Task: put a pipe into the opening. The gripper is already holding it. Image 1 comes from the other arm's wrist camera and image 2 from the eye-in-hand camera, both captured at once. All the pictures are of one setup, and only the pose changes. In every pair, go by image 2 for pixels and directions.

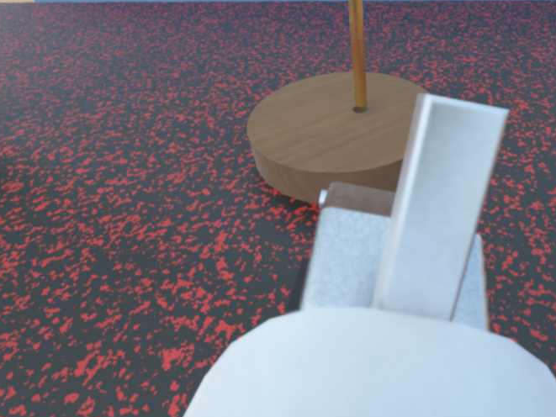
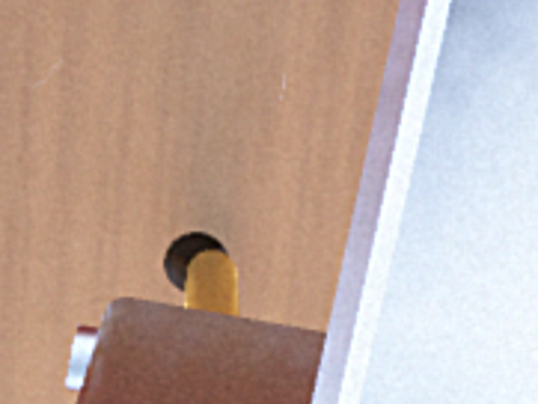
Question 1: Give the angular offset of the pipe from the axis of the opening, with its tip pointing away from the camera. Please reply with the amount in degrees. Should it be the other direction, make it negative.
0
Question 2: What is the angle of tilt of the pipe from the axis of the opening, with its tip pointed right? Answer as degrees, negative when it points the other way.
0

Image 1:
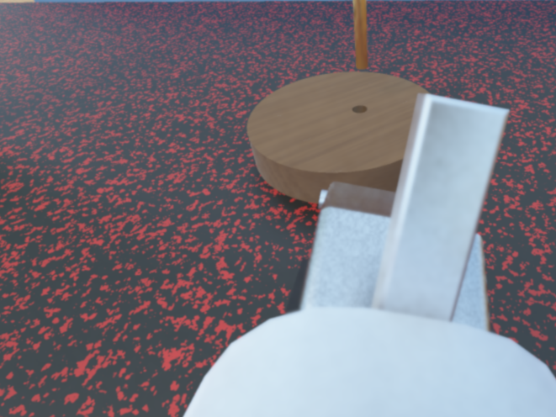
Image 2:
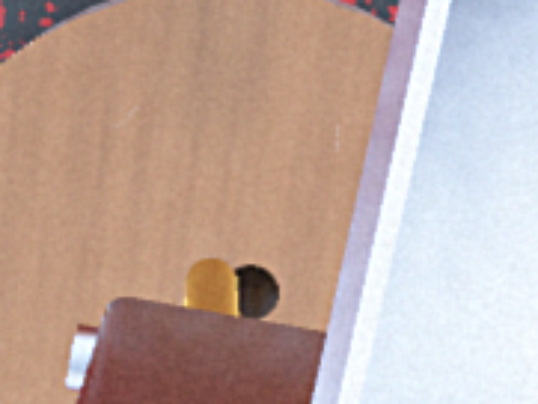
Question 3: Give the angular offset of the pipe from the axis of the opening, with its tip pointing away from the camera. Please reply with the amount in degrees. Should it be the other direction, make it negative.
1
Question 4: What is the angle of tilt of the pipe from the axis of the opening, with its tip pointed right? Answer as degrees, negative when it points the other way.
0

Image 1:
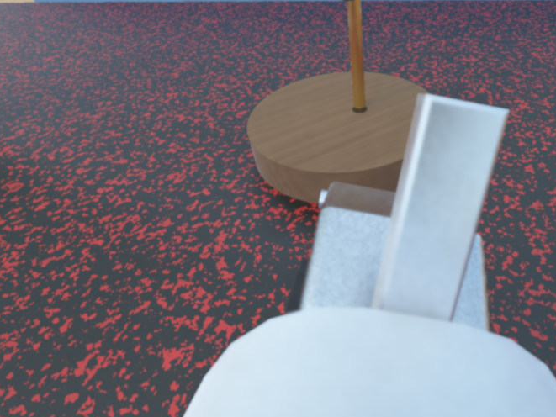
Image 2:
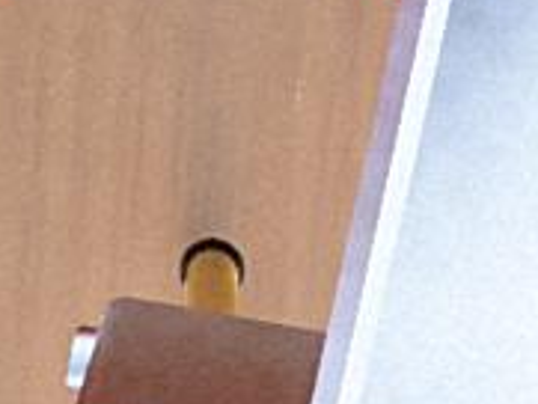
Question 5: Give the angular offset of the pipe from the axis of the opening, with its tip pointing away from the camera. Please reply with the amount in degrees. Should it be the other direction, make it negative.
0
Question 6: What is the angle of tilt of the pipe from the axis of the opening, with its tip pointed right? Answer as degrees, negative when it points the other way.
0

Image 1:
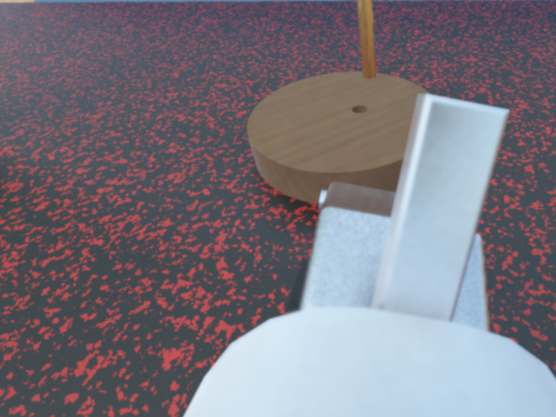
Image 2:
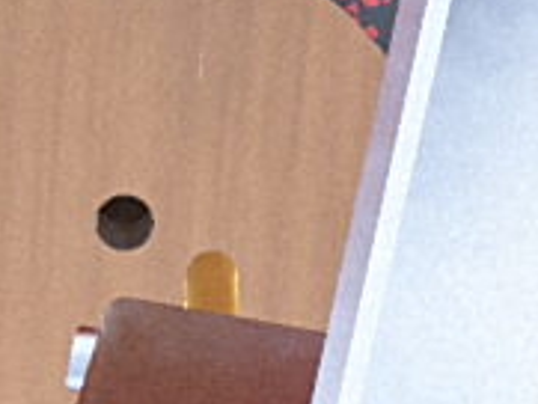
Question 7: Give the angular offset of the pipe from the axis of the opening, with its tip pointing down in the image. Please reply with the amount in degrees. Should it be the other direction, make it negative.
1
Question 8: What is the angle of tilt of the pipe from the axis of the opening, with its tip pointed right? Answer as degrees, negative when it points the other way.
4
